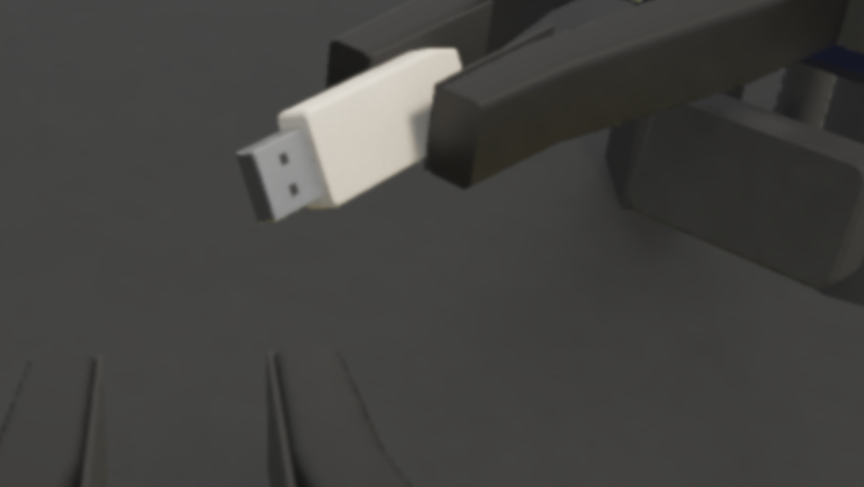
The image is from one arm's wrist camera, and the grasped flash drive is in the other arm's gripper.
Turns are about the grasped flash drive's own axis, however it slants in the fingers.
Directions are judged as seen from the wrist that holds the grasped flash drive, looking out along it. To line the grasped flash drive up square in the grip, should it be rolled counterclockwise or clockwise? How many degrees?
counterclockwise, 28°
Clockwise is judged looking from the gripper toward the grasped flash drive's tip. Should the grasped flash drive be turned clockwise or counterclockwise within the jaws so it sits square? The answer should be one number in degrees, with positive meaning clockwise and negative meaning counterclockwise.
-28
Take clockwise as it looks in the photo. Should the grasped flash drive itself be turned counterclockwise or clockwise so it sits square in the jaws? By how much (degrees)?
clockwise, 28°
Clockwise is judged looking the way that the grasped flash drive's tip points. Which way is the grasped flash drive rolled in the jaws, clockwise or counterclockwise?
clockwise
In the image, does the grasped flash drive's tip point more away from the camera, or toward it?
toward
